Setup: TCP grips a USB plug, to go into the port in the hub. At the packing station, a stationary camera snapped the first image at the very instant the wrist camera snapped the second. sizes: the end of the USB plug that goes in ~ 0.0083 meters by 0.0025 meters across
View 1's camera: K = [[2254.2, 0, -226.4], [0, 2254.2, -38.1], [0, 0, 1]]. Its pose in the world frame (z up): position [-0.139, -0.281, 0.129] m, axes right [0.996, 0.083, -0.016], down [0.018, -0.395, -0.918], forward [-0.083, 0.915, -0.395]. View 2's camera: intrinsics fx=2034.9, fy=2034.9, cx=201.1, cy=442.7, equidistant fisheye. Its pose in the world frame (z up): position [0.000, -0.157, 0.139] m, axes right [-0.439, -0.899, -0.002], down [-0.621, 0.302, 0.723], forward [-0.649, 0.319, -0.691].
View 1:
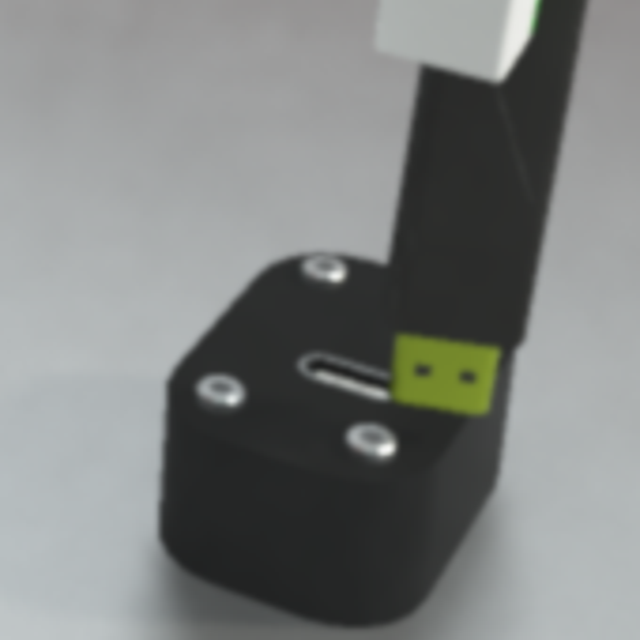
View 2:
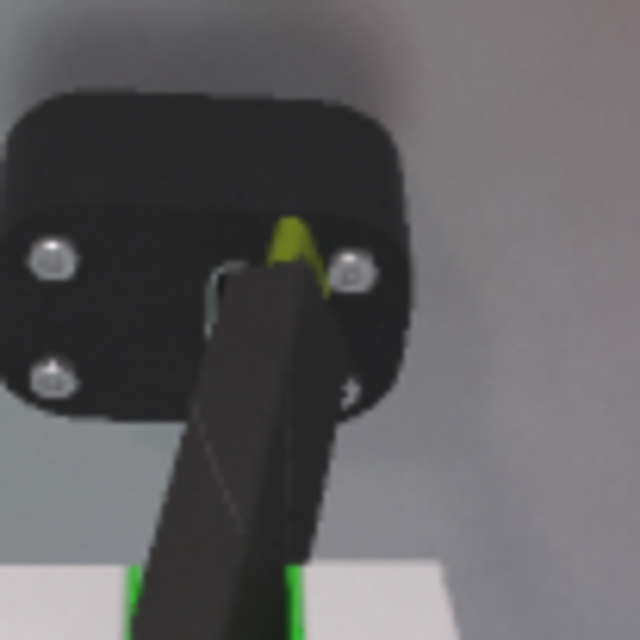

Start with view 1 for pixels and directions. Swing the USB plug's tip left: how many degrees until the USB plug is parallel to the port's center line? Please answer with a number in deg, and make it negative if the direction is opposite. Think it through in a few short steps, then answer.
Tip at (437, 404)
20 mm back along its center line: (476, 180)
If it were straight, that would be at (461, 195)
The difference has a component of 13.7 px right
At about 12.9 px/mm, that's 13.7 / 12.9 = 1.1 mm
Its back end leans asin(1.1 / 20) = 3° that way, so its tip points left
Answer: -3

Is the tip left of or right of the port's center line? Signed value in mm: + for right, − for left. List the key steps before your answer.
Tip at (437, 404), port at (352, 377)
Gap along the axis ≈ 3.5 mm
Pushed straight in, it lands at (432, 438)
Its miss has a component of 86.4 px right
Scale that way ≈ 12.04 px/mm
Offset = 86.4 / 12.04 = 7.2 mm
Answer: 7.2

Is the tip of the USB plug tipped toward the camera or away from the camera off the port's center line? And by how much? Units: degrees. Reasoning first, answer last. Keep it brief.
If it were straight, the USB plug would be seen about 57° from end-on
It's seen about 67° from end-on
Its back end leans 67 - 57 = 10° away from the camera, so its tip points toward the camera
Answer: 10° toward

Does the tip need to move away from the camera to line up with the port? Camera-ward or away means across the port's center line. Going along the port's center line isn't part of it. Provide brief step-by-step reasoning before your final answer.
View 1: tip at (437, 404), port at (352, 377)
View 2: tip at (304, 256), port at (231, 307)
Let g be the gap along the axis, d the offset away from view 1's camera, and s the offset to the right in view 1
s ≈ 7.2 mm
In view 1 it looks -1.2 mm out along the axis: 0.84 g + 0.54 d - 0.01 s = -1.2
In view 2 it looks 5.8 mm across the axis (right is positive): -0.98 d - 0.21 s = 5.8
Solving: g = 3.5 mm, d = -7.5 mm
Answer: Yes

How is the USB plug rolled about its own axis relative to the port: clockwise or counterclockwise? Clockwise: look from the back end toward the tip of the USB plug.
Counterclockwise

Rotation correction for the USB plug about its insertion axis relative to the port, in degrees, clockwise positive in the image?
+24

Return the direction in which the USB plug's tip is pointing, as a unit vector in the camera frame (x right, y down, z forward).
[-0.09, 0.96, 0.25]

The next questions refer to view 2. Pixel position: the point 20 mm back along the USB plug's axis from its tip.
(261, 434)

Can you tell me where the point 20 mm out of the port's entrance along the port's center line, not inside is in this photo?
(233, 486)

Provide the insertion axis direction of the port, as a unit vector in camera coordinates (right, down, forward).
[0.00, -0.72, 0.69]

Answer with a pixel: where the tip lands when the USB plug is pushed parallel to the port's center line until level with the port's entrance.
(302, 227)
